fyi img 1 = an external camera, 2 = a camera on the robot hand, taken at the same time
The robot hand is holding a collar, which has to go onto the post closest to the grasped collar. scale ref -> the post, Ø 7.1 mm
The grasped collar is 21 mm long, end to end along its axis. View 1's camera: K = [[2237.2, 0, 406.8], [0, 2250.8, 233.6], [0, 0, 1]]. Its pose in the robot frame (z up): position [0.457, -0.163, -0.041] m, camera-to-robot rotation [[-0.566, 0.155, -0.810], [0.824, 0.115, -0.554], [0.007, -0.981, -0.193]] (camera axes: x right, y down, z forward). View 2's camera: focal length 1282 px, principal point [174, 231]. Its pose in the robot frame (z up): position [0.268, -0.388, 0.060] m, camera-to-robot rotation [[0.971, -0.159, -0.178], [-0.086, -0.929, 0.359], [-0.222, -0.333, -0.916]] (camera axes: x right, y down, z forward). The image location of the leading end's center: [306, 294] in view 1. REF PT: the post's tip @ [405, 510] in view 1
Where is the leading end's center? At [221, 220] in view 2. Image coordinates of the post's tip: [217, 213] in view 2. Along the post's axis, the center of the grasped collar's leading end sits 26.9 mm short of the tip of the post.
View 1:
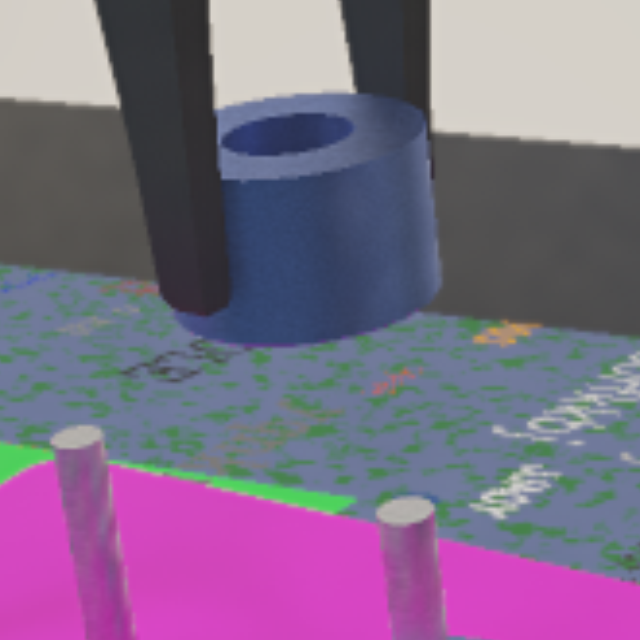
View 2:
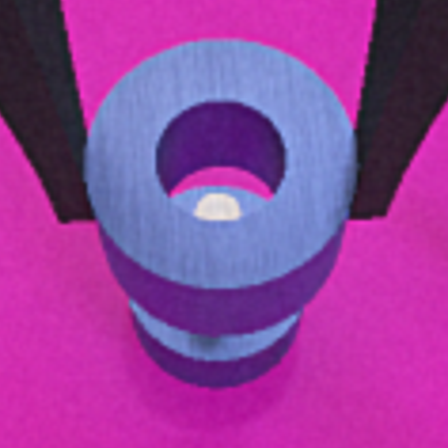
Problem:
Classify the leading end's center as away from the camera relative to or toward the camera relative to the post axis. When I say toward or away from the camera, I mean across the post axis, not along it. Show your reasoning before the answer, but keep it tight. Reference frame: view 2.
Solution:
View 2: leading end at [221, 220], post at [217, 213]
View 1: leading end at [306, 294], post at [405, 510]
Let g be the gap along the axis, d the offset away from view 2's camera, and s the offset to the right in view 2
s ≈ 0.5 mm
In view 2 it looks -1.0 mm out along the axis: 0.37 g + 0.93 d = -1.0
In view 1 it looks 27.4 mm out along the axis: 0.89 g - 0.32 d - 0.33 s = 27.4
Solving: g = 26.8 mm, d = -11.7 mm
Answer: toward

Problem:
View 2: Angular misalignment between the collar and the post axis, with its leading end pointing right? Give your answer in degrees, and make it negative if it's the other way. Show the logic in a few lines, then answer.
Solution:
Leading end at [221, 220]
20 mm back along its center line: [220, 160]
If it were straight, that would be at [222, 160]
The difference has a component of 2.2 px left
At about 8.21 px/mm, that's 2.2 / 8.21 = 0.3 mm
Its tail end leans asin(0.3 / 20) = 1° that way, so its leading end points right
Answer: 1
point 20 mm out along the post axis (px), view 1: [387, 362]
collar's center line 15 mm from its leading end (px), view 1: [292, 177]
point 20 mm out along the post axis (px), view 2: [218, 162]
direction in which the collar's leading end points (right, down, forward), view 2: [0.04, 0.36, 0.93]
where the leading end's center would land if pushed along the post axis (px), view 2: [219, 283]
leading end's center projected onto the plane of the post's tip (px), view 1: [332, 490]

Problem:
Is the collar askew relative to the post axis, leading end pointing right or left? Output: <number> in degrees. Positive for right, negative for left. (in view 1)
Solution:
-1
